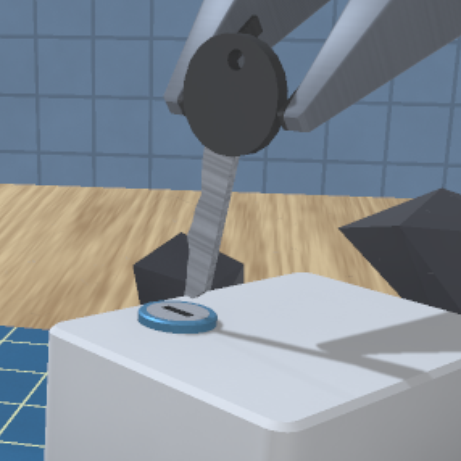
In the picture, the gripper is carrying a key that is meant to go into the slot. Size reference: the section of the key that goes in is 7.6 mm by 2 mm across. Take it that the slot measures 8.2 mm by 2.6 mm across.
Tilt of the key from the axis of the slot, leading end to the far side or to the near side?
far side

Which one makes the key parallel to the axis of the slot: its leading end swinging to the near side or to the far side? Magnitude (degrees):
near side, 9°

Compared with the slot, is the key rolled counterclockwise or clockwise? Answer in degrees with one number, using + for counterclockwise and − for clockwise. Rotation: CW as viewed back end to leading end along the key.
3

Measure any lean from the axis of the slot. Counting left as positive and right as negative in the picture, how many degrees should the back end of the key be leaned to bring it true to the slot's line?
7°

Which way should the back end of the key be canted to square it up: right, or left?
It should be canted left.

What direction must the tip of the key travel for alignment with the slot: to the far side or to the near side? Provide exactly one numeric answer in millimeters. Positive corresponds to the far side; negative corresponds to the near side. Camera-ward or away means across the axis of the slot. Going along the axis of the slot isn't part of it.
2.5

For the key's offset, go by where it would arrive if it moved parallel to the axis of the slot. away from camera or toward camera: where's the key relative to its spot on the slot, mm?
toward camera, 2.5 mm

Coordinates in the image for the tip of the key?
(191, 295)

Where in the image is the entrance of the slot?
(177, 311)

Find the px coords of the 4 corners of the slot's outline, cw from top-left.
(160, 307), (168, 305), (195, 315), (187, 317)

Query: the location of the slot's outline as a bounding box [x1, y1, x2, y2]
[160, 305, 195, 317]

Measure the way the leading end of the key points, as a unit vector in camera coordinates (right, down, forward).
[-0.16, 0.89, 0.42]

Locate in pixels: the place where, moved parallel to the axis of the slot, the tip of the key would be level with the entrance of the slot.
(189, 315)

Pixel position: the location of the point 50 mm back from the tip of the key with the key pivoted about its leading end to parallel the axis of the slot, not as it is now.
(210, 53)

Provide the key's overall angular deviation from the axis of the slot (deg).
12°
